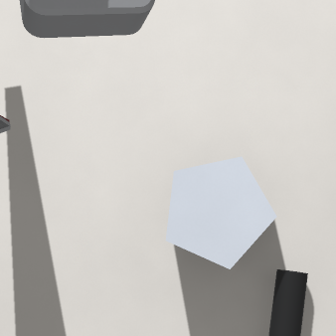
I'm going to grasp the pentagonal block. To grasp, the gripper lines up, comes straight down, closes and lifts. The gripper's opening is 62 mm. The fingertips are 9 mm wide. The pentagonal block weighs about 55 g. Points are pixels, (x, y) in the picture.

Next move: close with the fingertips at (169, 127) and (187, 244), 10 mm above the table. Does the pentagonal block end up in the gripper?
No.
